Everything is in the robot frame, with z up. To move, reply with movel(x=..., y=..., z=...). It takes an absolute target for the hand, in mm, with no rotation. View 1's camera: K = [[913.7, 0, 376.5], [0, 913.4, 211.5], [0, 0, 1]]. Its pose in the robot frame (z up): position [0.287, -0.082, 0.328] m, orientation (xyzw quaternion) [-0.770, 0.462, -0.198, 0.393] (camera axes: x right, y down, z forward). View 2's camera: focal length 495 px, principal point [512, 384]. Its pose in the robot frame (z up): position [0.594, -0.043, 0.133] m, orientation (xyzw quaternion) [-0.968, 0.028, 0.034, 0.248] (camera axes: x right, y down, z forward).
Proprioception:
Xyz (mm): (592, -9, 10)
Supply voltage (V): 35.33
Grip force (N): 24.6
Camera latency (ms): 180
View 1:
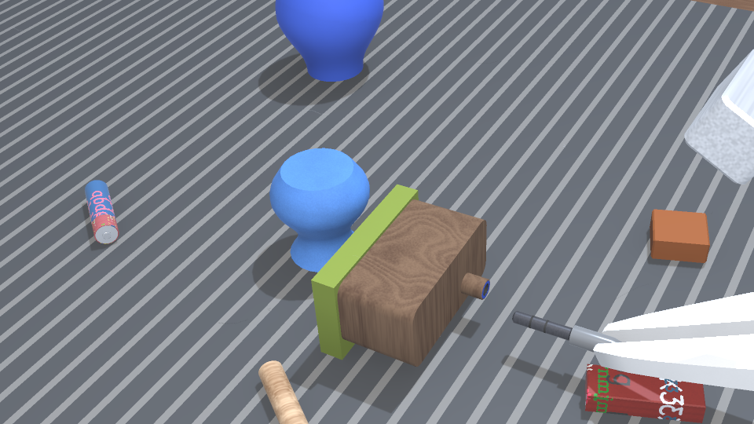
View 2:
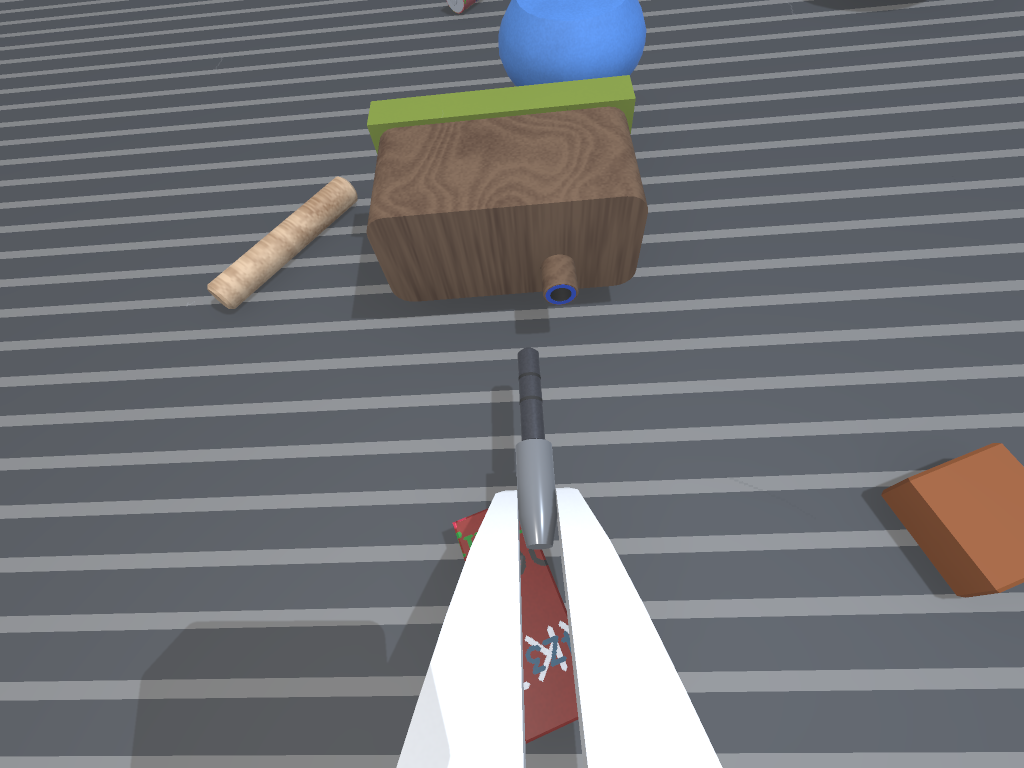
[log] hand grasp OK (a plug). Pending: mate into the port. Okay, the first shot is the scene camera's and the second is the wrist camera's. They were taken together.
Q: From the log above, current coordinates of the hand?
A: (592, -9, 10)

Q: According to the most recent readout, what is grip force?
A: 24.6 N
